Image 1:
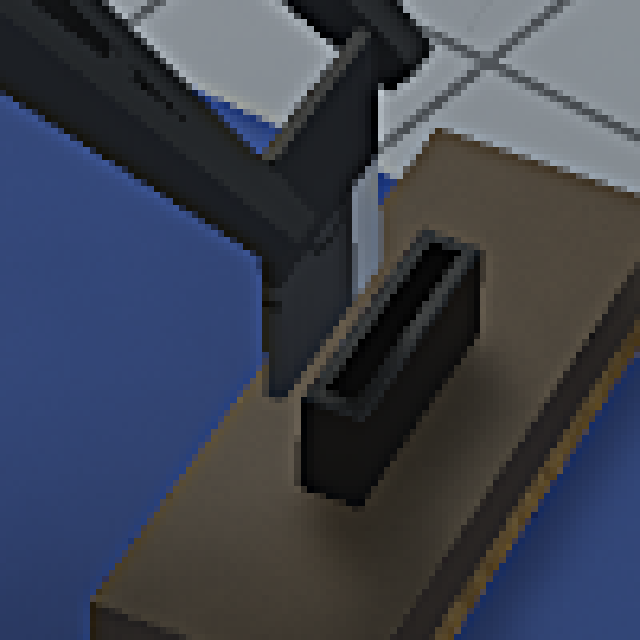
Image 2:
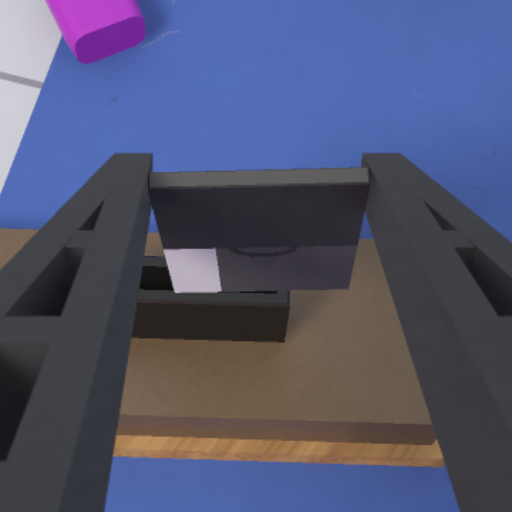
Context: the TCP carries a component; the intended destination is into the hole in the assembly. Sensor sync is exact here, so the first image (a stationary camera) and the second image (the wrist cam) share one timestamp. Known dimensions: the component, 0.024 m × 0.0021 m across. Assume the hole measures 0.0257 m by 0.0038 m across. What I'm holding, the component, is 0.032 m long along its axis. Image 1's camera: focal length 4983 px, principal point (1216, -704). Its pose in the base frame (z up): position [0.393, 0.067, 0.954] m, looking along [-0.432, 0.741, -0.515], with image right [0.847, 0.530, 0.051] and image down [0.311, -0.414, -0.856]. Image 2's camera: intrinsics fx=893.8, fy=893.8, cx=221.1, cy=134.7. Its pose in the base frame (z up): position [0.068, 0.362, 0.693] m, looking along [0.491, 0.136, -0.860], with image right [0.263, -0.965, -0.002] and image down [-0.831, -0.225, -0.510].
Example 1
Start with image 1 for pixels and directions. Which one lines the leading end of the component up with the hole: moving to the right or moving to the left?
right
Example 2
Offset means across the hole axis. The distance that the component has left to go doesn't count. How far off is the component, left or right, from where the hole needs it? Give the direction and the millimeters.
7 mm left
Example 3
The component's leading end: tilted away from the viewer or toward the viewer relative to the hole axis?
toward
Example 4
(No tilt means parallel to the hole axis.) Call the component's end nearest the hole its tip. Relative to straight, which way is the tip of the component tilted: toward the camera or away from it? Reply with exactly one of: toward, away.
toward
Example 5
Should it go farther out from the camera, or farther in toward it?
Farther out from the camera, 8 mm.
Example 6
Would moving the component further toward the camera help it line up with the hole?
No
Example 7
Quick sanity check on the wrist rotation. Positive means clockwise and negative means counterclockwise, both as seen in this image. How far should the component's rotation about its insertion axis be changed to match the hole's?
1.8°
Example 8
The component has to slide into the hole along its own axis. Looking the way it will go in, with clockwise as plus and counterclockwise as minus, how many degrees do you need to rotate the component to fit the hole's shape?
+1.8°
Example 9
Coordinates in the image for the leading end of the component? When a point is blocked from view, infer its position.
(324, 330)
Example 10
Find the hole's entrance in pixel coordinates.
(394, 319)
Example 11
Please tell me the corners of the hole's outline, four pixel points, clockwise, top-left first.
(430, 240), (461, 251), (356, 401), (324, 390)
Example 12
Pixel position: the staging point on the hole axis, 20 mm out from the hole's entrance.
(400, 185)
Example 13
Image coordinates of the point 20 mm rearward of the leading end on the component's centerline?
(319, 184)
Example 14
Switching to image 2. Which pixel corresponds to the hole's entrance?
(189, 279)
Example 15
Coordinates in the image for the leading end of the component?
(261, 284)
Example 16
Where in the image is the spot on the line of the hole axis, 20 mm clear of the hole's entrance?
(185, 210)
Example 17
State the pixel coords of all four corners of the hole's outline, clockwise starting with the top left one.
(103, 264), (277, 269), (277, 293), (100, 288)
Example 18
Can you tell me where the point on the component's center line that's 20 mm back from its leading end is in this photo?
(259, 224)
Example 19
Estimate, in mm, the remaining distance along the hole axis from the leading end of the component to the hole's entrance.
6 mm
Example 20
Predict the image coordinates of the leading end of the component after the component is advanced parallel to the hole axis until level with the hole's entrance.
(259, 302)
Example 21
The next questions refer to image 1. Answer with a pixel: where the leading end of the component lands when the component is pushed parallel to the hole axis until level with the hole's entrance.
(322, 371)
